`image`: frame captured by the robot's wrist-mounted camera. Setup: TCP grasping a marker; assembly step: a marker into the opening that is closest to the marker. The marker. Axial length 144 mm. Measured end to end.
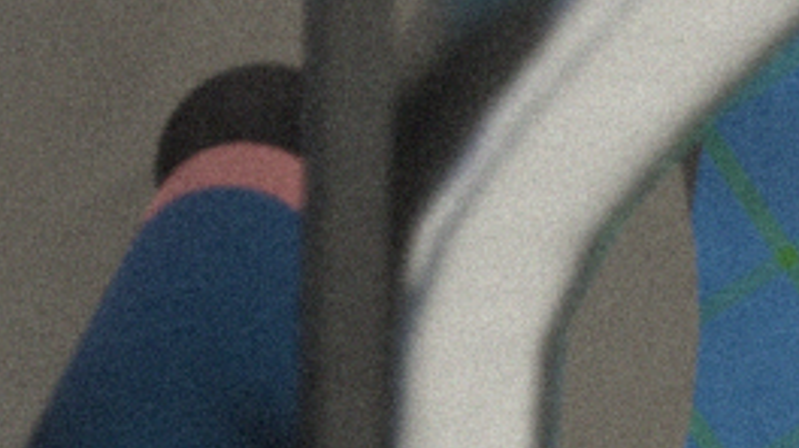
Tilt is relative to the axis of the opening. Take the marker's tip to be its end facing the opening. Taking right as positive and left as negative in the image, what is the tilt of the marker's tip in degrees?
6°

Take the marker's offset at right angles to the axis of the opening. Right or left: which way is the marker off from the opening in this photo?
It's off to the left.

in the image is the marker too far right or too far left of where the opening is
too far left

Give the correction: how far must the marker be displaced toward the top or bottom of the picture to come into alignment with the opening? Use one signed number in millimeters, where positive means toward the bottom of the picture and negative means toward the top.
-1.9 mm
